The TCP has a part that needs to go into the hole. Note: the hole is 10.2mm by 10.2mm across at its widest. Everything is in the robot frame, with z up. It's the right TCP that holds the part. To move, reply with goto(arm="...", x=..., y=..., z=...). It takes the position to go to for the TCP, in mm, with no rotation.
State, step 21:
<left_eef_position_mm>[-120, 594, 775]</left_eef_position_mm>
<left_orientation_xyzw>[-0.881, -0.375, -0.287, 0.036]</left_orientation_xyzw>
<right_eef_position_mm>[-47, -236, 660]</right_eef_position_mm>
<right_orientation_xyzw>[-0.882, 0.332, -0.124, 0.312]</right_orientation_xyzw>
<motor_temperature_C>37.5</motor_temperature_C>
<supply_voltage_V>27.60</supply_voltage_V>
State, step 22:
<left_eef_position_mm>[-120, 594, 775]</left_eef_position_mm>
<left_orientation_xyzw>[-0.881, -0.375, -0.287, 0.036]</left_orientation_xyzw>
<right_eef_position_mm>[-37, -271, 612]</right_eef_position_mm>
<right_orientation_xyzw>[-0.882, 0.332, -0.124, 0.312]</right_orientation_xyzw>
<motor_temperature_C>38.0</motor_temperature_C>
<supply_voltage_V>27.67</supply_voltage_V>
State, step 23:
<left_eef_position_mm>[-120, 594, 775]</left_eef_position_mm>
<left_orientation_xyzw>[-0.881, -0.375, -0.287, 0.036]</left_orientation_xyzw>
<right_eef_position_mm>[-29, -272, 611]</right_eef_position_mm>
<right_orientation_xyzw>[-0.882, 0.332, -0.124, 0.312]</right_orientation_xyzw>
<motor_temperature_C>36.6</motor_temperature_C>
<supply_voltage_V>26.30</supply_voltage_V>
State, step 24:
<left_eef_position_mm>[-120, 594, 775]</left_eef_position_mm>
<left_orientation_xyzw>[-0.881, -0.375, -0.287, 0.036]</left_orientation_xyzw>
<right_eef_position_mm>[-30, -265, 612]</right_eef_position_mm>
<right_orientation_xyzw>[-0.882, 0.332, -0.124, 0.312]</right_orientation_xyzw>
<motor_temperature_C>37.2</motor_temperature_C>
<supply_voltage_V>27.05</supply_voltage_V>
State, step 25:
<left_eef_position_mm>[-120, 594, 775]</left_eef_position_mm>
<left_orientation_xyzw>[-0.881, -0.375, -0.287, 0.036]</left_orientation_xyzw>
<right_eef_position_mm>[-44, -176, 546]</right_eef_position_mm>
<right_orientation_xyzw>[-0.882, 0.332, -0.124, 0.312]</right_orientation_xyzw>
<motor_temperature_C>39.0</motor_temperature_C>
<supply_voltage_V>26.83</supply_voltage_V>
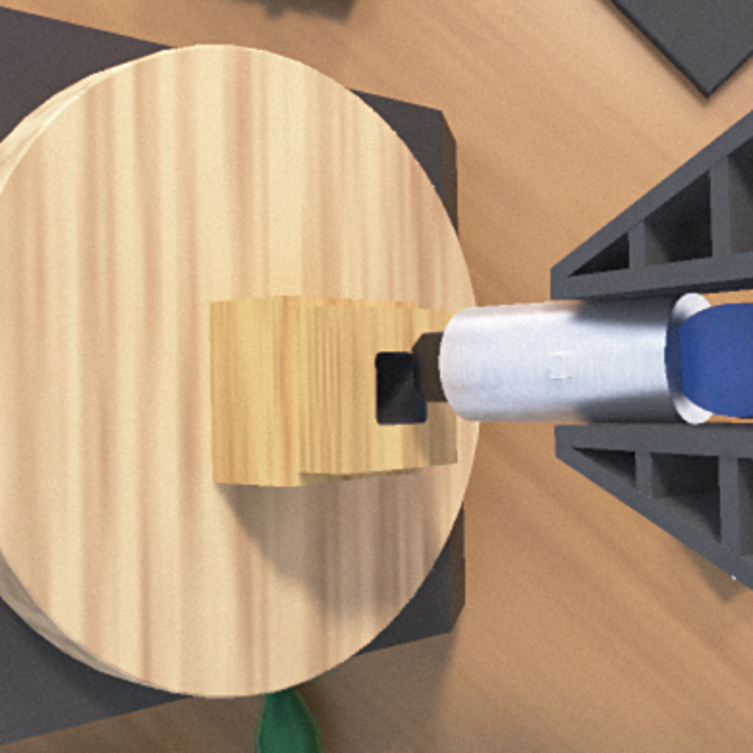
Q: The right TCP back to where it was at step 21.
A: goto(arm="right", x=-47, y=-236, z=660)
